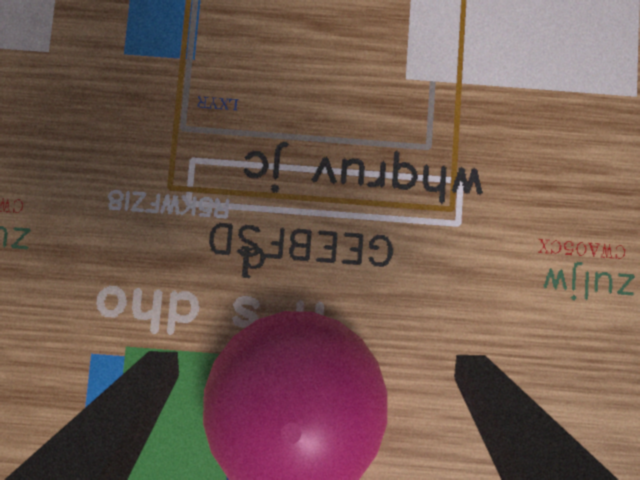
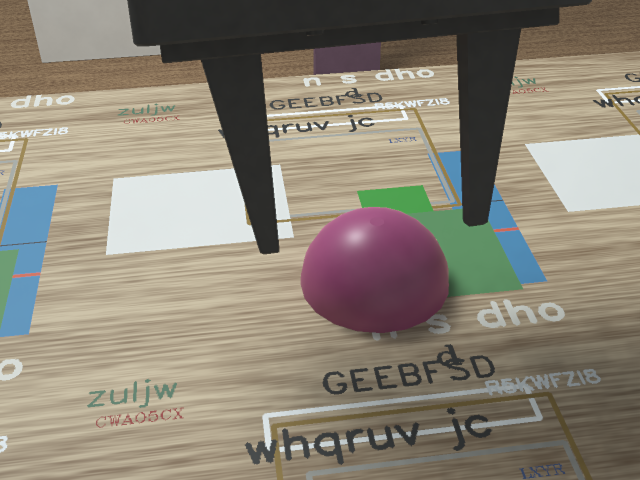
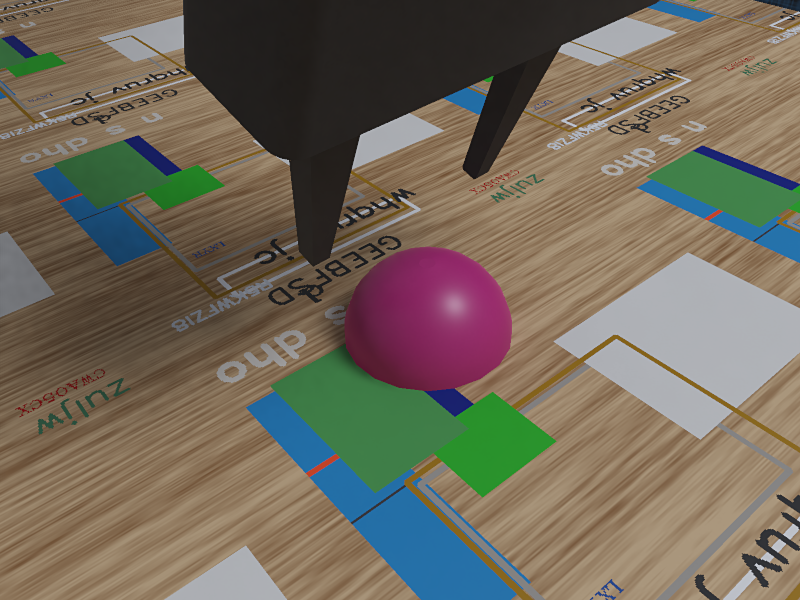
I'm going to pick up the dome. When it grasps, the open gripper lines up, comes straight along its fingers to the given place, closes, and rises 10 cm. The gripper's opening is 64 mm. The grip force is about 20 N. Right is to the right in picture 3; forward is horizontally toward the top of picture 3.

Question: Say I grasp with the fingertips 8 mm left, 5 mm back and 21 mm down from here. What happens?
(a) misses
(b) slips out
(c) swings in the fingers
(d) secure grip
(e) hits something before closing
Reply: b
